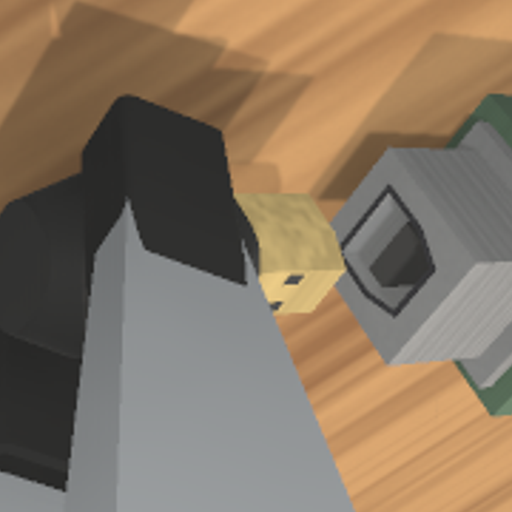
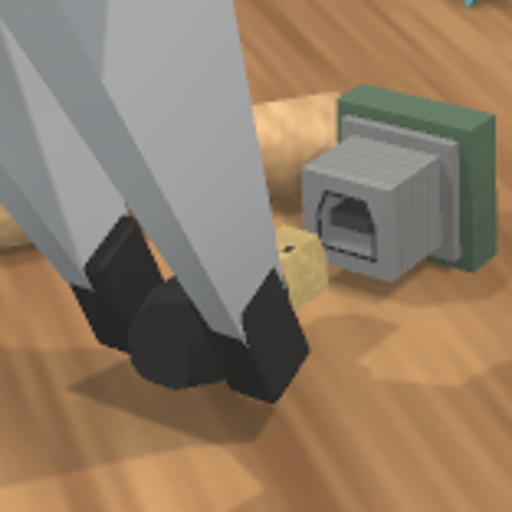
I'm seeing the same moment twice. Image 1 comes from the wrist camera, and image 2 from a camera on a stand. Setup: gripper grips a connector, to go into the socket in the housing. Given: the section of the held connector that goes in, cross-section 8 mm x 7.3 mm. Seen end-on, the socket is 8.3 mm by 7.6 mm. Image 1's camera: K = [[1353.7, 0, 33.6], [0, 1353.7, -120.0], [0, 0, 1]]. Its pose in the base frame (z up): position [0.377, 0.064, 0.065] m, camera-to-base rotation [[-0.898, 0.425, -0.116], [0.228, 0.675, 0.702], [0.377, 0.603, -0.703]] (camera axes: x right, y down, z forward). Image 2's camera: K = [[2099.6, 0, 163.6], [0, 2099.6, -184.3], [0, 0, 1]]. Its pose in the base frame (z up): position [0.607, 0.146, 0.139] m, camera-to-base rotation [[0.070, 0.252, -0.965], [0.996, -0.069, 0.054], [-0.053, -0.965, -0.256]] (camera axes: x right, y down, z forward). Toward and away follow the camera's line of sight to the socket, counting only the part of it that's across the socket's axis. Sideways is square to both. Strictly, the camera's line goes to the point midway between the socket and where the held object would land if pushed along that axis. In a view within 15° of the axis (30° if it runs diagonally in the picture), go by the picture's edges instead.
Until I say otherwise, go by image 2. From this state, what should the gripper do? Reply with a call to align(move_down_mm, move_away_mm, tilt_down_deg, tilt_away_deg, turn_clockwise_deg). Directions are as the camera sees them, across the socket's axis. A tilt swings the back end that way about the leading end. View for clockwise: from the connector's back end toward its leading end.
align(0.0, -0.1, 0, 0, 0)
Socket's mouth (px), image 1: [387, 255]
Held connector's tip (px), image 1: [308, 256]
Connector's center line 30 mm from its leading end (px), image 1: [26, 266]
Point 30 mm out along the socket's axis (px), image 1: [133, 262]
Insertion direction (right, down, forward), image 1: [0.82, 0.13, 0.56]
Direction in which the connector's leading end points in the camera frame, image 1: [0.82, 0.13, 0.56]
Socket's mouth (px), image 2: [346, 224]
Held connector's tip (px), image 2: [302, 254]
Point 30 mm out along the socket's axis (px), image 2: [214, 316]
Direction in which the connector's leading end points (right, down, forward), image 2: [0.61, -0.23, 0.76]
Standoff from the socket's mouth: 10.3 mm
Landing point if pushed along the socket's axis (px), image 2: [345, 224]
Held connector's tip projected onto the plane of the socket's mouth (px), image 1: [388, 254]
